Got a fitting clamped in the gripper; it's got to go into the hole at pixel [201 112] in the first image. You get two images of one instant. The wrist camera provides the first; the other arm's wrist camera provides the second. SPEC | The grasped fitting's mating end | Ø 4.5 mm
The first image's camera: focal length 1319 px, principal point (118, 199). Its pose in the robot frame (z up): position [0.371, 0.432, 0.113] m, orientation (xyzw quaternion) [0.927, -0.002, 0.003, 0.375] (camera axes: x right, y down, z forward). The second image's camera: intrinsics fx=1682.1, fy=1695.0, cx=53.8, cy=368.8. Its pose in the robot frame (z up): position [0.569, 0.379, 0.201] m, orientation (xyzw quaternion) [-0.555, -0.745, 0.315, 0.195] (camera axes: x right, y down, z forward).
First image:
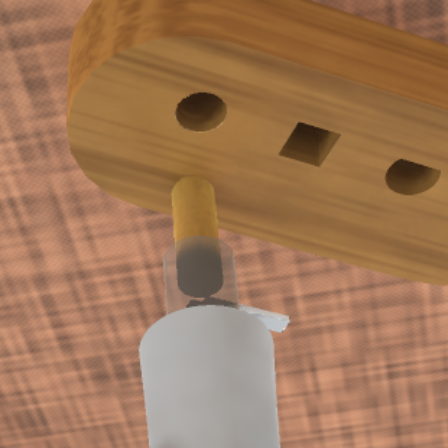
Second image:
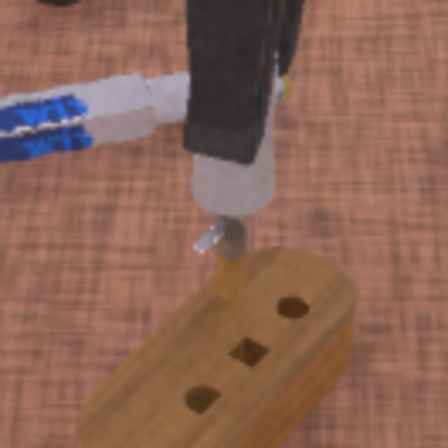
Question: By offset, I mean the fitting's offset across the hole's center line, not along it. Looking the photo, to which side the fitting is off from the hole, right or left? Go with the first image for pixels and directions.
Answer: Left
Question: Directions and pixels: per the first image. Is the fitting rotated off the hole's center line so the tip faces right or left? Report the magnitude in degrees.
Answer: 1° left
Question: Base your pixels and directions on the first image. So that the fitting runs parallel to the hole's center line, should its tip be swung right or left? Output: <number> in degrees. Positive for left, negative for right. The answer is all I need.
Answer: -1
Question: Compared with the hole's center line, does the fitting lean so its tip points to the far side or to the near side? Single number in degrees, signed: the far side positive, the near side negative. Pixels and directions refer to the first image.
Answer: 0
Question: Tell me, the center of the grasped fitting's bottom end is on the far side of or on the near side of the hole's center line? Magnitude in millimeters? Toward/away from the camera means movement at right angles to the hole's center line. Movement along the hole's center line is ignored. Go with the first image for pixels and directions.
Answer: 10 mm to the far side
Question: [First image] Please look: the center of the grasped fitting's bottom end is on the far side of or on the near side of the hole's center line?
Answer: far side
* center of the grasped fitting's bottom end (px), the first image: (192, 187)
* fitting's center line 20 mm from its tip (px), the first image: (204, 332)
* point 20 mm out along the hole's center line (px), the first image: (212, 257)
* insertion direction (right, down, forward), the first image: [-0.01, -0.70, 0.72]
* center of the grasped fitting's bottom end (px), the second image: (230, 293)
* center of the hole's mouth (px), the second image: (292, 307)
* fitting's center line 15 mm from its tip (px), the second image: (232, 223)
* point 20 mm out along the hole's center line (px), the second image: (298, 211)
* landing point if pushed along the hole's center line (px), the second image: (230, 293)
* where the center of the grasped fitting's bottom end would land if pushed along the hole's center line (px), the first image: (192, 186)
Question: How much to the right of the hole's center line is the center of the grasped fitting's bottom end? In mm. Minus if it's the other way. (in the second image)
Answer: -10
